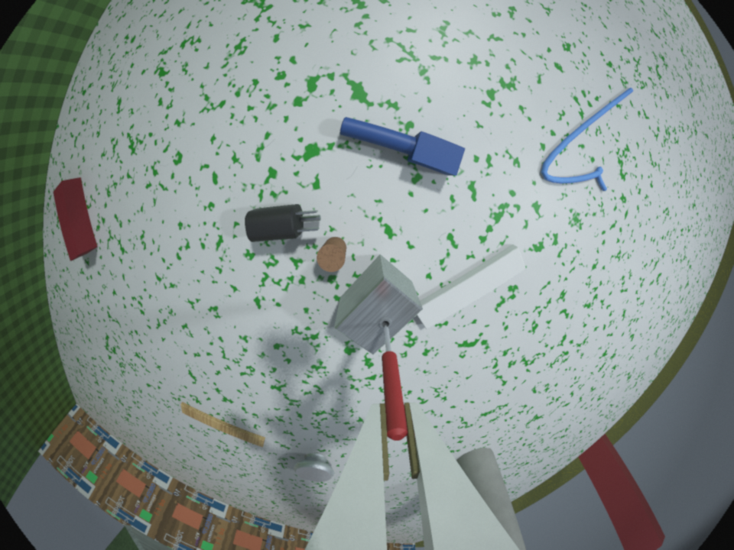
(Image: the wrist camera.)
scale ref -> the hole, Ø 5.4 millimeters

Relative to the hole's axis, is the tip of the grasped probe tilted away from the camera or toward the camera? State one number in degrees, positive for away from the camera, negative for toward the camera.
0
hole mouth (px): (385, 324)
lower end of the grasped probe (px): (385, 325)
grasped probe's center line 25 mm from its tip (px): (388, 347)
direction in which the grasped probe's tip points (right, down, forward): [0.00, -0.36, 0.93]
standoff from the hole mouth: 2 mm
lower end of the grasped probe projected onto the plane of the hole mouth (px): (385, 324)
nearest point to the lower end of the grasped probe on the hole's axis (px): (385, 325)
